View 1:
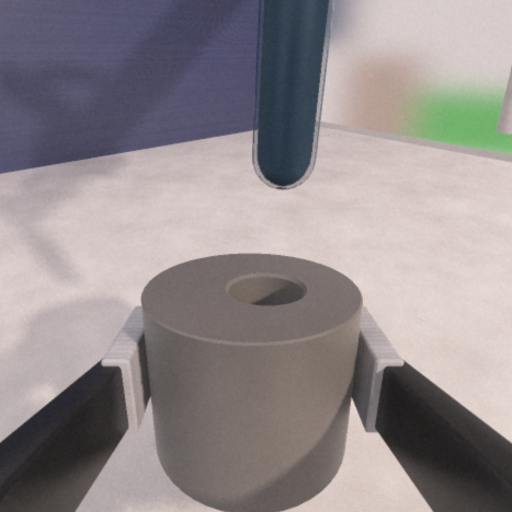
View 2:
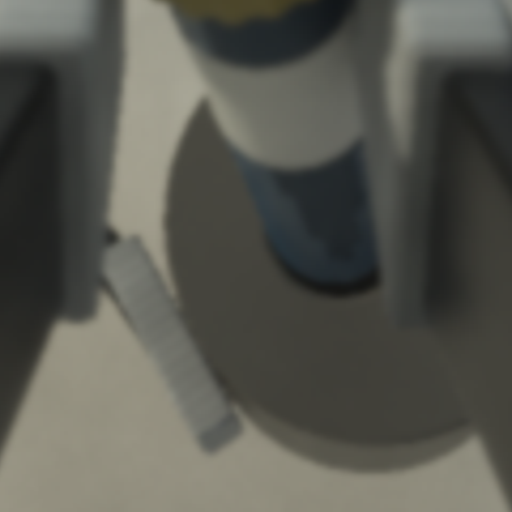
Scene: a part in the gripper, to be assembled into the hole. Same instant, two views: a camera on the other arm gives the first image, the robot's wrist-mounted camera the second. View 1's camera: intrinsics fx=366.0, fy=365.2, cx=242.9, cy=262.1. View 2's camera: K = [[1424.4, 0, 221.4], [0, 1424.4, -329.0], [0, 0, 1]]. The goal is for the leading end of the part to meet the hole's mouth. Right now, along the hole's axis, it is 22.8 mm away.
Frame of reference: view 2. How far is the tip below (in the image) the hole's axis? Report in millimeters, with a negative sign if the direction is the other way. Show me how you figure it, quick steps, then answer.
Tip at (336,228), hole at (339,220)
Gap along the axis ≈ 22.8 mm
Pushed straight in, it lands at (337,269)
Its miss has a component of 48.8 px toward the bottom of the picture
Scale that way ≈ 8.47 px/mm
Offset = 48.8 / 8.47 = 5.8 mm
=> 5.8
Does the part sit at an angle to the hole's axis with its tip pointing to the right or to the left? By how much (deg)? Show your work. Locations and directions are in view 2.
Tip at (336,228)
50 mm back along its center line: (286,59)
If it were straight, that would be at (334,91)
The difference has a component of 46.8 px to the left
At about 12.23 px/mm, that's 46.8 / 12.23 = 3.8 mm
Its back end leans asin(3.8 / 50) = 4° that way, so its tip points to the right
=> 4° right
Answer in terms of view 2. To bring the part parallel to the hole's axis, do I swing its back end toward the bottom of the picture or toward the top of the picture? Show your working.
Tip at (336,228)
50 mm back along its center line: (286,59)
If it were straight, that would be at (334,91)
The difference has a component of 34.2 px toward the top of the picture
At about 12.12 px/mm, that's 34.2 / 12.12 = 2.8 mm
Its back end leans asin(2.8 / 50) = 3° that way, so its tip points toward the bottom of the picture
=> down
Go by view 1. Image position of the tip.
(281,188)
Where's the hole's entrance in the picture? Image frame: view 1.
(265,287)
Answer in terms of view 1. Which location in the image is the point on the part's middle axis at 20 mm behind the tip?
(289,93)
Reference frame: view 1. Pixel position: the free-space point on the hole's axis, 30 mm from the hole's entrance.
(268,157)
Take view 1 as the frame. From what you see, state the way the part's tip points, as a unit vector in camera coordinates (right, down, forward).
[-0.04, 0.91, 0.42]
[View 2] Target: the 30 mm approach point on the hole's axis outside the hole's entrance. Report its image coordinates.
(338,157)
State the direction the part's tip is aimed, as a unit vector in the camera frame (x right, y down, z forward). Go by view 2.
[0.15, 0.59, 0.79]
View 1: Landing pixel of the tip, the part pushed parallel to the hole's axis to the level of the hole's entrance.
(278,280)
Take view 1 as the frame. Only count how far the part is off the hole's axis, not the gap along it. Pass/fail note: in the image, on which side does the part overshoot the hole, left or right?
Right
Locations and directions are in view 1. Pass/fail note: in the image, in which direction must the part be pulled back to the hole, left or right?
Left
